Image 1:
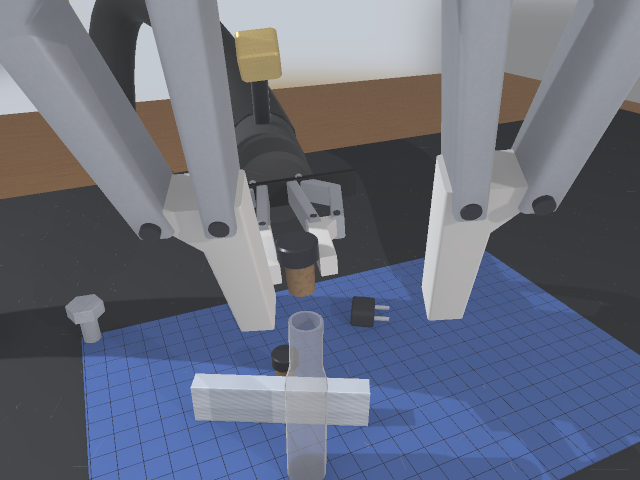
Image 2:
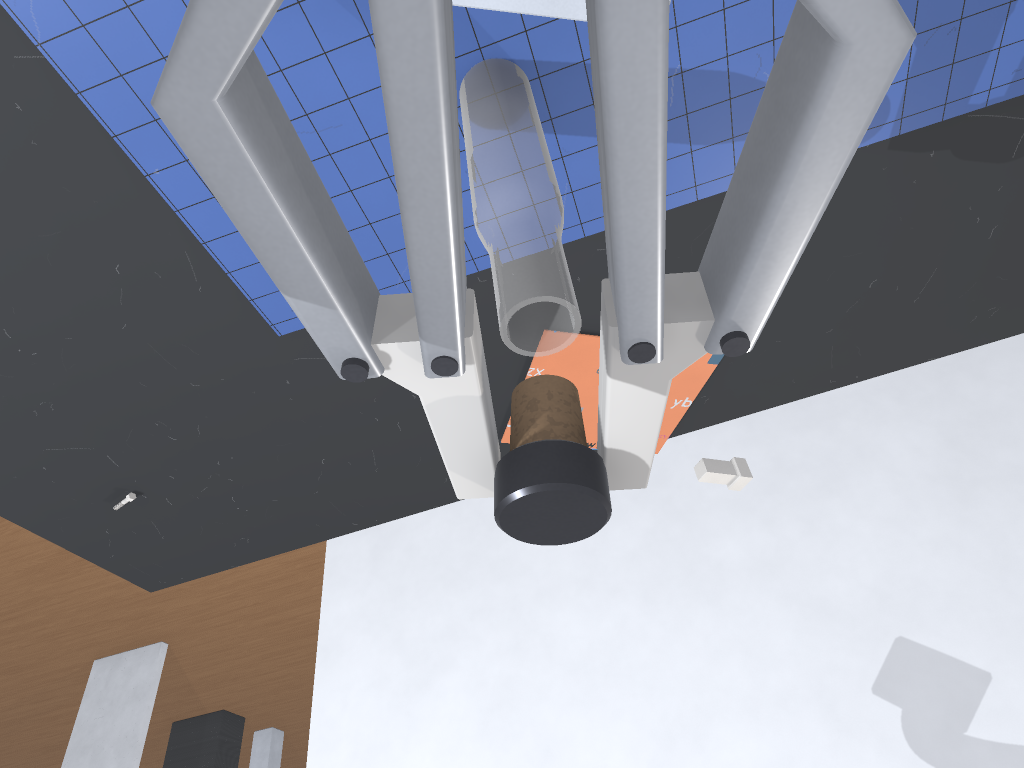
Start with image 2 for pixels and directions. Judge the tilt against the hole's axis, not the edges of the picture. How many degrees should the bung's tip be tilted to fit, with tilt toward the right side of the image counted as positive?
-5°

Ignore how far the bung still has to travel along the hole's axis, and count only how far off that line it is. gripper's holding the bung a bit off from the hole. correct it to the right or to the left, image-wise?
to the right

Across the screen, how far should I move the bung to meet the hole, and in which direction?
2 mm to the right
